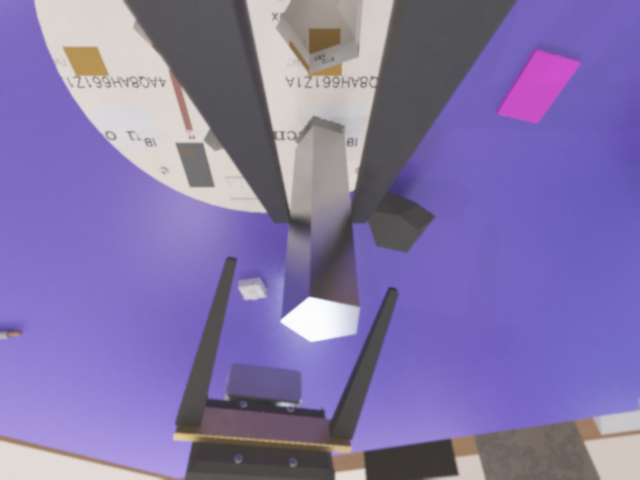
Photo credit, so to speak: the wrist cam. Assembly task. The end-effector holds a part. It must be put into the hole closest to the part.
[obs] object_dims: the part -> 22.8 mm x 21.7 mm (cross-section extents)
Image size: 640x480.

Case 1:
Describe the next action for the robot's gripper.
It's lined up and straight, so slide it straight in.
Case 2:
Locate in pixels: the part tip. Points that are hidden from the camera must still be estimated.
(322,148)
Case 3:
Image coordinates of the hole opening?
(322,140)
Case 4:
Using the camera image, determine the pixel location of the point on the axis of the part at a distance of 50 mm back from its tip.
(322,226)
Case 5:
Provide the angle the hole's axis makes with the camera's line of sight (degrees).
31°
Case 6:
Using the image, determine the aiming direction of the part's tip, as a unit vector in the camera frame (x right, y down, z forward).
[0.00, -0.73, 0.69]
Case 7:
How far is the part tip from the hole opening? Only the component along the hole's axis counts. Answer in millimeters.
6.8 mm
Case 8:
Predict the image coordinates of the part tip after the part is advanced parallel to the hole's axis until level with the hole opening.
(322,140)
